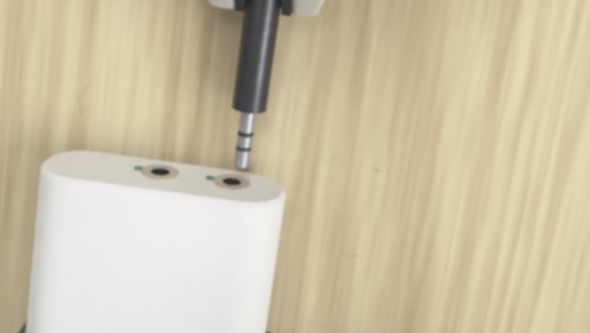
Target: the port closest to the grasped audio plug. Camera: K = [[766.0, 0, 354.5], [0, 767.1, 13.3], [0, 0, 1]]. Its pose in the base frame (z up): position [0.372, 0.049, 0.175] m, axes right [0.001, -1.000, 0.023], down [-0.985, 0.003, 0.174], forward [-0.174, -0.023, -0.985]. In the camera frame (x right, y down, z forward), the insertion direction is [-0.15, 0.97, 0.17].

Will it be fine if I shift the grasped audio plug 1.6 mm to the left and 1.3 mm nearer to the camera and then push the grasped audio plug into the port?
Yes. It's already straight, so go ahead.
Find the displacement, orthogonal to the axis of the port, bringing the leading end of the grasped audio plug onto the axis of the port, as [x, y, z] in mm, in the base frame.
[0.2, 1.5, 1.5]
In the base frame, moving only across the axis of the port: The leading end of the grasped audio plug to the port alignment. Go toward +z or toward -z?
+z
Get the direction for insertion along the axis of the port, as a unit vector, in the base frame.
[-0.99, 0.15, 0.00]
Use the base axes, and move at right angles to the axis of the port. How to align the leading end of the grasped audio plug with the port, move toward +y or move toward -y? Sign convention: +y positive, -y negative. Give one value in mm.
1.5
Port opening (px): (231, 181)
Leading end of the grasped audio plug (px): (241, 166)
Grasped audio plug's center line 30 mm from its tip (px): (258, 39)
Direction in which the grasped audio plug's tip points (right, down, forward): [-0.15, 0.97, 0.17]
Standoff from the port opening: 3.3 mm
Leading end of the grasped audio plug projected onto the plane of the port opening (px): (239, 180)
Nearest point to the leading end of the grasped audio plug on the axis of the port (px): (233, 168)
